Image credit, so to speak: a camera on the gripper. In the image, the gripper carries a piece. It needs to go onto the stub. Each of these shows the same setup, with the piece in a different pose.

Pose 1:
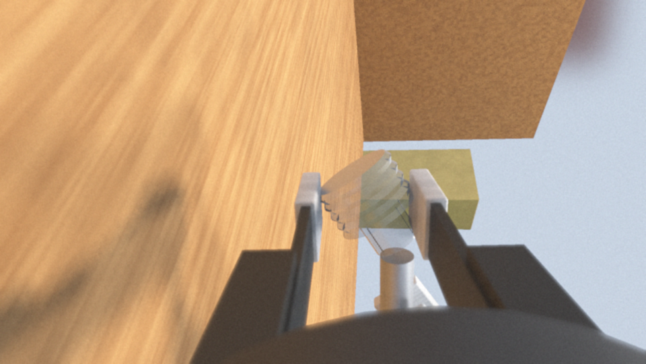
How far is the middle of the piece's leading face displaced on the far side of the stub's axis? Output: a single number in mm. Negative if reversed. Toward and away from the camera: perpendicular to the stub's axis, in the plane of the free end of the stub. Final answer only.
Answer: 0.0
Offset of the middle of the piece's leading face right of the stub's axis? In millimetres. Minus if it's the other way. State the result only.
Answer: -0.1
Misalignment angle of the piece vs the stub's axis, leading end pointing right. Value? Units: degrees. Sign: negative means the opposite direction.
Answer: 32
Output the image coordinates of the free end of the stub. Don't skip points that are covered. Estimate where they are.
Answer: [396, 255]
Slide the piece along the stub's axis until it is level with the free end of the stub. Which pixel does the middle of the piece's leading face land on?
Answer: [396, 255]

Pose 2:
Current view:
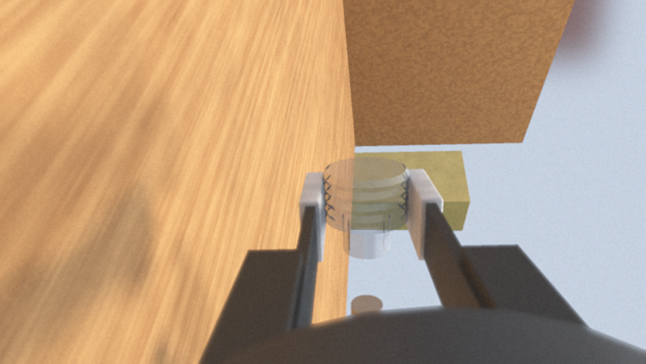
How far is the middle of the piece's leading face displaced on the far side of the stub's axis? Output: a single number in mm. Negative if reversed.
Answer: 0.0
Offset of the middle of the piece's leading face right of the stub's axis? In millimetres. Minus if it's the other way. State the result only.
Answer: 0.0
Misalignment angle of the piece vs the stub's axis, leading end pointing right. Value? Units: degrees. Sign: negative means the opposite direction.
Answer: 0
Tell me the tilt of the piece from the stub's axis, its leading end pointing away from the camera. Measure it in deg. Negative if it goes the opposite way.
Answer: 0
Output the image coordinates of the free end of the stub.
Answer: [366, 304]
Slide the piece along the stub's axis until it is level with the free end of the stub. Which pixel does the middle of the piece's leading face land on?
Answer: [366, 304]

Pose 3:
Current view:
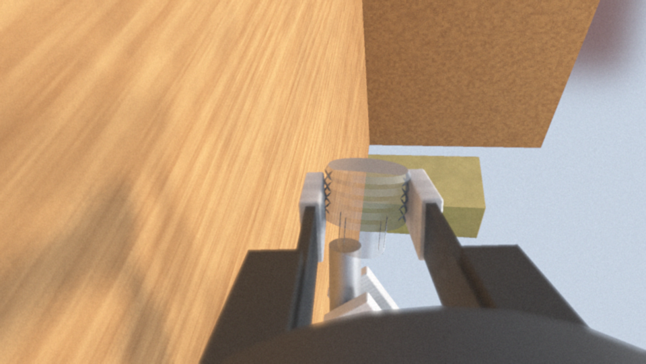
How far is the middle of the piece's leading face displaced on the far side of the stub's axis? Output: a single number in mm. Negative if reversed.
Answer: -6.5
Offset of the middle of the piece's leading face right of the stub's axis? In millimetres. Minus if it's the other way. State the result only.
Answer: 6.8
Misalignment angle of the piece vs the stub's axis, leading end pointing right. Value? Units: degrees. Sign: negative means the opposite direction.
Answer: -4
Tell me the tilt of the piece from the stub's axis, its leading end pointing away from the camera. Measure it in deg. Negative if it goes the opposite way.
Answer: -2
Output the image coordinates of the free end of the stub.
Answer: [344, 245]
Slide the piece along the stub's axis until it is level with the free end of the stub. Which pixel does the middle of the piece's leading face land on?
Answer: [360, 252]

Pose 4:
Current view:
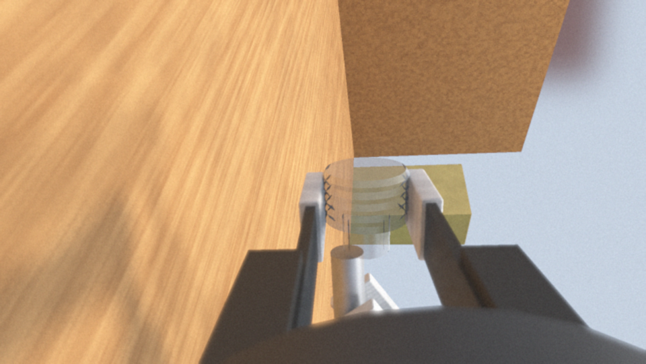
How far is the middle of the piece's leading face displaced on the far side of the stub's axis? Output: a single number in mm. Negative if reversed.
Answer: -1.6
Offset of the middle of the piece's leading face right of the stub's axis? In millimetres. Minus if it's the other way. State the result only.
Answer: 8.3
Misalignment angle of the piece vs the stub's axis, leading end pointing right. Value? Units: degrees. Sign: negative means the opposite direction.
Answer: -1
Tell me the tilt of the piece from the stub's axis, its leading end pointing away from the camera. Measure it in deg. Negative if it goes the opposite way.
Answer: 3
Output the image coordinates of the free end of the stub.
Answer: [346, 251]
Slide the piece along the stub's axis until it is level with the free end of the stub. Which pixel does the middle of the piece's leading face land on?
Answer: [366, 253]

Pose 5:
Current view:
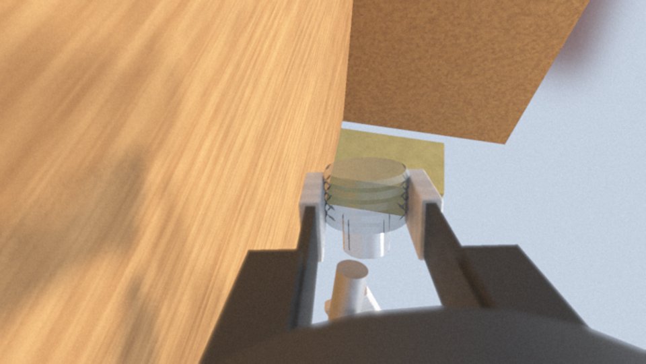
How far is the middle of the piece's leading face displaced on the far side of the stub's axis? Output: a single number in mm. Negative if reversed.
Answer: -2.2
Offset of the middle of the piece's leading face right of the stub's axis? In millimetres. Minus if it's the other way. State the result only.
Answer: 4.1
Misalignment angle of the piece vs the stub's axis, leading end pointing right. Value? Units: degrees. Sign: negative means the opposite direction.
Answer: 10
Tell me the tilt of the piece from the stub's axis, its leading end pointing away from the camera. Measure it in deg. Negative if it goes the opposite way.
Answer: -2
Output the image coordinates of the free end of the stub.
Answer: [352, 268]
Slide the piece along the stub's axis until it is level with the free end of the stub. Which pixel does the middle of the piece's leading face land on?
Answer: [361, 273]

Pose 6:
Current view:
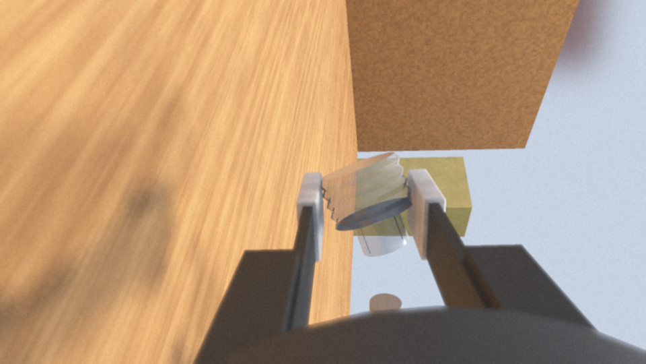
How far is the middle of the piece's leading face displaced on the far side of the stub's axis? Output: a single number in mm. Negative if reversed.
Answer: -4.1
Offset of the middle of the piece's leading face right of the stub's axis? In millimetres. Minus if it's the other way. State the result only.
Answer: 0.2
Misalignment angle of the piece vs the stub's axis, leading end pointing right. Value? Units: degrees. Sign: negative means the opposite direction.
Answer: 20
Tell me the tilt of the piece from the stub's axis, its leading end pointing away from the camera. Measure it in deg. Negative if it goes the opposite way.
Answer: -8
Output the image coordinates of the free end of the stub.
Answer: [385, 302]
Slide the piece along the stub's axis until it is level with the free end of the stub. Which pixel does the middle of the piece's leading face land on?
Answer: [386, 308]

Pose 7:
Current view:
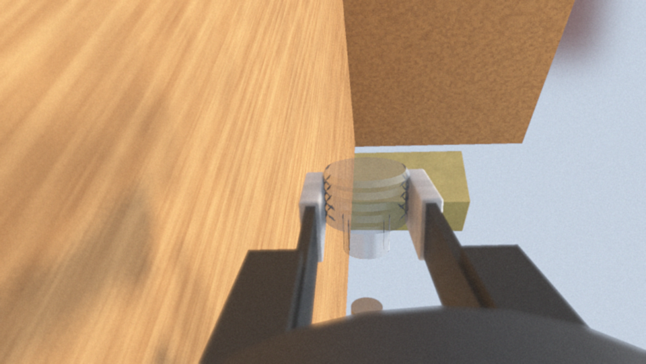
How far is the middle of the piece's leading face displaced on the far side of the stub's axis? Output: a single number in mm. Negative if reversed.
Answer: 0.0
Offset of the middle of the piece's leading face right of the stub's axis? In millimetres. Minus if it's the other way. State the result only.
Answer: 0.0
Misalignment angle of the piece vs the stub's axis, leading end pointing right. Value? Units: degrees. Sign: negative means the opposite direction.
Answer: 0
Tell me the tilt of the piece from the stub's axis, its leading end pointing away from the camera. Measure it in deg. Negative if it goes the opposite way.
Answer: 0
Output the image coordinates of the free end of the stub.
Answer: [366, 306]
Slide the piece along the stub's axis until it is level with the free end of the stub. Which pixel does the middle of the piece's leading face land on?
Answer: [366, 306]

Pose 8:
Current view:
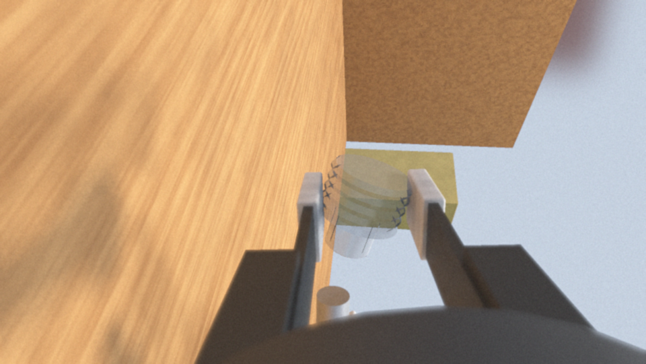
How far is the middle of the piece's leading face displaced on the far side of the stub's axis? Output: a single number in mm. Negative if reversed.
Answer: 7.1
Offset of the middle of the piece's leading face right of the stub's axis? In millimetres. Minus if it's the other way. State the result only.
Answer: 5.0
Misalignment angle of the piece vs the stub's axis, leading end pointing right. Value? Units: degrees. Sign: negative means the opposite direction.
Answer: -16
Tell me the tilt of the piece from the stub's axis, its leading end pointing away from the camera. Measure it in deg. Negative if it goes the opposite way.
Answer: 2
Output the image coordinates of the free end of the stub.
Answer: [333, 295]
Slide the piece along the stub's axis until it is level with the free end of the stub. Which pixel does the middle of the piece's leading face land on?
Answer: [344, 286]
